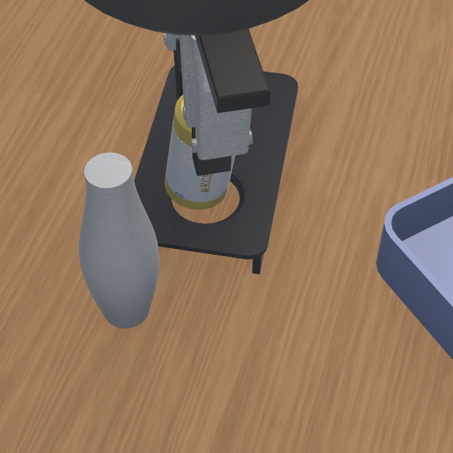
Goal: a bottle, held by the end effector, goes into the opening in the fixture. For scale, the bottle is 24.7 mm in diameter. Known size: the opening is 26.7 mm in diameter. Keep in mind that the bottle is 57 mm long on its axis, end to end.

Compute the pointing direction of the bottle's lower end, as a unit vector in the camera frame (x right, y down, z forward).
[-0.10, 0.61, 0.79]
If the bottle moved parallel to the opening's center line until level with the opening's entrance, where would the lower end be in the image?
(195, 190)
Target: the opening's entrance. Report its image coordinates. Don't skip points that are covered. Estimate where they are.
(205, 195)
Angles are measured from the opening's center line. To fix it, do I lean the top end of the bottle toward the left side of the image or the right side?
Left side
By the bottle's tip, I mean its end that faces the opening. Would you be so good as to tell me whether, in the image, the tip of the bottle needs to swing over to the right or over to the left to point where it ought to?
It needs to swing 8° over to the right.
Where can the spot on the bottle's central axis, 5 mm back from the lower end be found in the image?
(197, 179)
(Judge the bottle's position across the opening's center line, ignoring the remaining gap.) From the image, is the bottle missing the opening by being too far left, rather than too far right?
Yes
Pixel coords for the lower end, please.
(195, 187)
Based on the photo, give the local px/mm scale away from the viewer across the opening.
1.9
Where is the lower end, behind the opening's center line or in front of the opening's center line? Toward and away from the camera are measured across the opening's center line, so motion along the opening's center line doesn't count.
Behind
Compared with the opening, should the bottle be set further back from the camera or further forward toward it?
Further forward
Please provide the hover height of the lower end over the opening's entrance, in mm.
2
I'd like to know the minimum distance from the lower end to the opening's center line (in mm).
5
